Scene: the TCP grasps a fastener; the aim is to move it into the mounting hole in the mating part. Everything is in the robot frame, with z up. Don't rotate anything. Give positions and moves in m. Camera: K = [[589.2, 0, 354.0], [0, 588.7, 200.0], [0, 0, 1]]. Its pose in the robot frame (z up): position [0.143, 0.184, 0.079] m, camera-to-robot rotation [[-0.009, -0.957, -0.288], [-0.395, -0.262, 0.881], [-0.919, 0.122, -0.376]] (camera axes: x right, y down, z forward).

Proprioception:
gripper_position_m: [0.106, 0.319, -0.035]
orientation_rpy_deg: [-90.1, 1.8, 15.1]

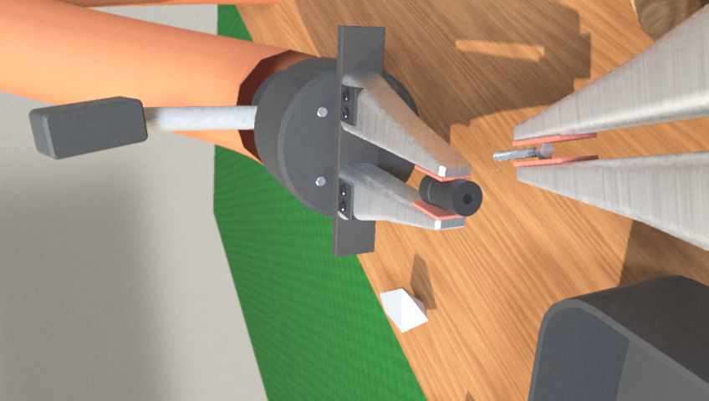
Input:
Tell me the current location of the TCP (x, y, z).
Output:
[0.106, 0.319, -0.035]

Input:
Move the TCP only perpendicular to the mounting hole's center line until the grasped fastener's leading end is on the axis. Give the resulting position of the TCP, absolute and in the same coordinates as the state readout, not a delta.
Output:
[0.089, 0.318, -0.035]

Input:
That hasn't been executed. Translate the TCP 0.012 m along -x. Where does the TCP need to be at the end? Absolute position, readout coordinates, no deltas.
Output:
[0.094, 0.319, -0.035]

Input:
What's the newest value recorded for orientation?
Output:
[-90.1, 1.8, 15.1]
